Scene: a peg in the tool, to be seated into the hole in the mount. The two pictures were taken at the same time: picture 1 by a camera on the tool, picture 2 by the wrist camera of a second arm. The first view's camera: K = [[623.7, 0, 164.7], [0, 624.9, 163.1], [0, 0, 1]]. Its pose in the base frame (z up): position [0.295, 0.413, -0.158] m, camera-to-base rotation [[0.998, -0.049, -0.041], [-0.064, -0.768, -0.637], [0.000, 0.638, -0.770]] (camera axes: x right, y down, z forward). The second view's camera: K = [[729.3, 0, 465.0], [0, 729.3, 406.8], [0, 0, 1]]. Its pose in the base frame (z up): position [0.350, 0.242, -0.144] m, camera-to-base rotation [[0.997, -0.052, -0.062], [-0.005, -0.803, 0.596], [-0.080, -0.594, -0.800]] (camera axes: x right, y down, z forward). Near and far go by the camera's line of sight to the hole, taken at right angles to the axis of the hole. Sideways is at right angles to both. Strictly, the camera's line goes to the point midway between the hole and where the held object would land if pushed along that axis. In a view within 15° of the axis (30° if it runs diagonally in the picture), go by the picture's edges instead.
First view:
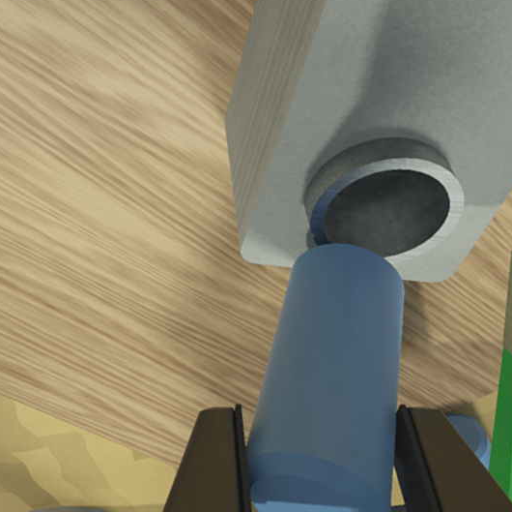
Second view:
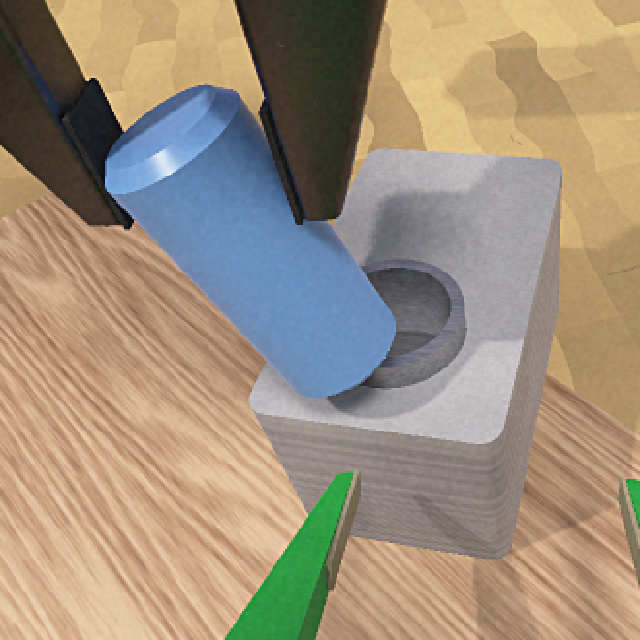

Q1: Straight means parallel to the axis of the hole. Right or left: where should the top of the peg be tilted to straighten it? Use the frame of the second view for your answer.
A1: right
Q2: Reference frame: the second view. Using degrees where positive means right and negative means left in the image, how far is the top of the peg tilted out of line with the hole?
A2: -17.6°
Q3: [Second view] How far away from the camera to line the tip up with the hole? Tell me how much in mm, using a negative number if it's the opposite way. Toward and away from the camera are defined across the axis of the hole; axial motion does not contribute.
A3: 11
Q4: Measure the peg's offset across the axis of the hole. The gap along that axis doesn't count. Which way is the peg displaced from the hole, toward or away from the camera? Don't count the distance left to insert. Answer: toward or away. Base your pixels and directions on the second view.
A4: toward
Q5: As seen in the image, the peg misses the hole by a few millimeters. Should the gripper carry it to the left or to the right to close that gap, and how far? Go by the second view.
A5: To the right, 9 mm
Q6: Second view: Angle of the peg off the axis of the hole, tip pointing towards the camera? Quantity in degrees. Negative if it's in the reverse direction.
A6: 8.7
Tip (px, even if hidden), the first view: (346, 277)
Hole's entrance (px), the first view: (385, 216)
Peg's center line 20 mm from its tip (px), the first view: (332, 364)
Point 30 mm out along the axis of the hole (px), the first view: (444, 367)
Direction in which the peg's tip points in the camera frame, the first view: [0.33, -0.57, 0.75]
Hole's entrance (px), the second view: (389, 310)
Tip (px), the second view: (346, 355)
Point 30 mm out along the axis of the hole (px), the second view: (355, 164)
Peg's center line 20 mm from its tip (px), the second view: (275, 267)
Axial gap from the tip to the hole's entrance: 3 mm
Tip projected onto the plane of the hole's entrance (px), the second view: (350, 366)
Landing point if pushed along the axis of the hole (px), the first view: (343, 265)
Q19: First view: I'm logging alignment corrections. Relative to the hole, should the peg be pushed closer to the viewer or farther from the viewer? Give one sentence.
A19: It should be pushed closer to the viewer.
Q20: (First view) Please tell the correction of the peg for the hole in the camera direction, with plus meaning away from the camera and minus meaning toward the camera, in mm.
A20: -10 mm
